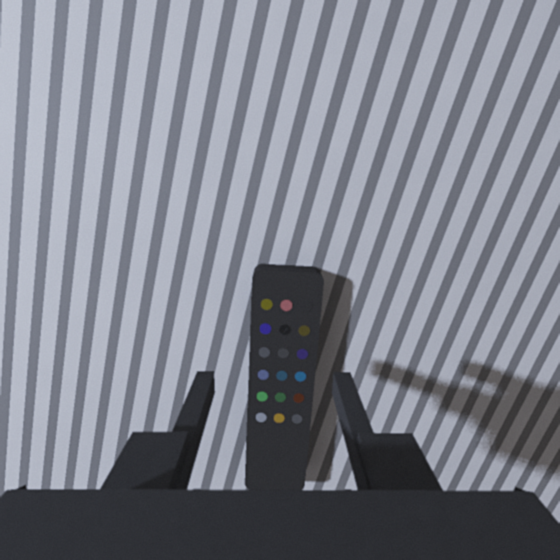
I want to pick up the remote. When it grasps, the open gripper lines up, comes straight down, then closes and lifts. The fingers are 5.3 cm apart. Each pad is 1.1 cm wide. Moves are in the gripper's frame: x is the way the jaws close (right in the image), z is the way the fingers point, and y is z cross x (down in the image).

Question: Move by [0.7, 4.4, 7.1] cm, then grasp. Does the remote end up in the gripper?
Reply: Yes.

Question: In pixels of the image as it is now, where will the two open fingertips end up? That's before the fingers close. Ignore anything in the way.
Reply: [245, 380] and [322, 380]

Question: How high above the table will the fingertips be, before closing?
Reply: 0.5 cm
